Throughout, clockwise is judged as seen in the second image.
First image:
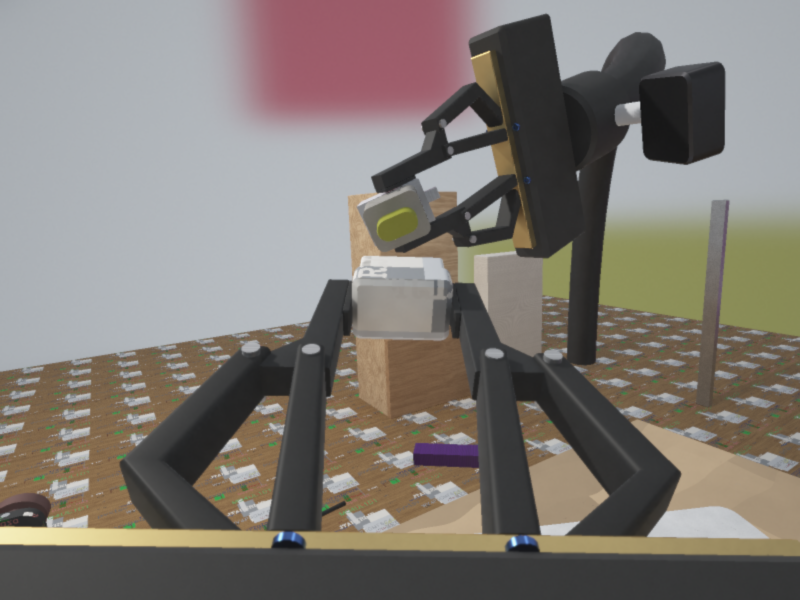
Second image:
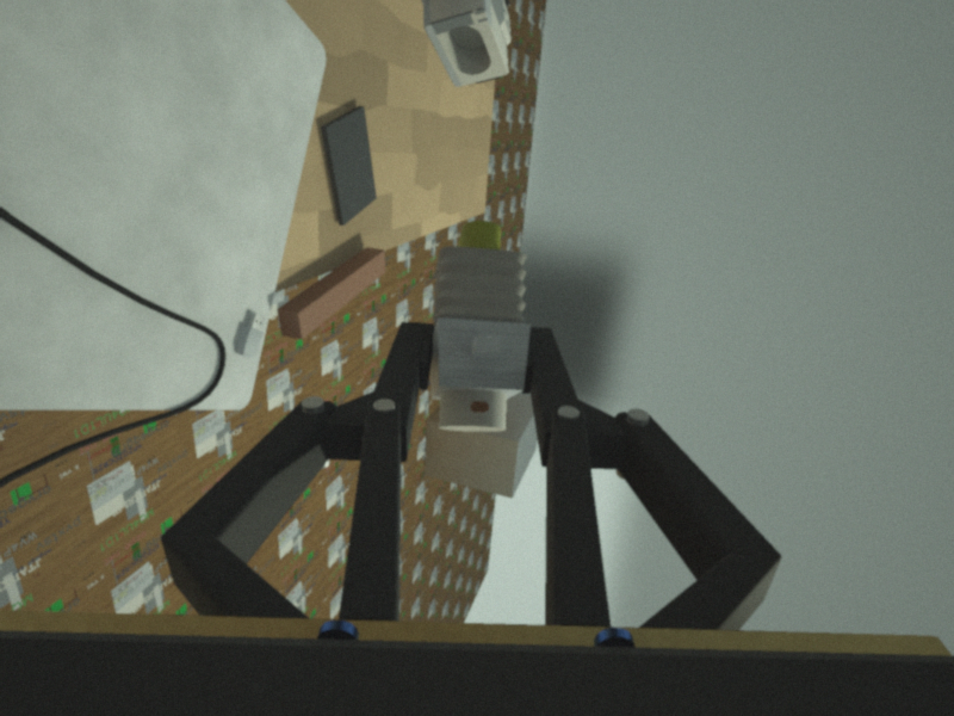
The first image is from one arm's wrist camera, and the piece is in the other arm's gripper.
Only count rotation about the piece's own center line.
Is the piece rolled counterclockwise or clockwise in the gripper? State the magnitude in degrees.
6 degrees clockwise

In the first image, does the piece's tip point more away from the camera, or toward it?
toward

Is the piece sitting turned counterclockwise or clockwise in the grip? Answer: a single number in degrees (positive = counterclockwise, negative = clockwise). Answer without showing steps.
-6
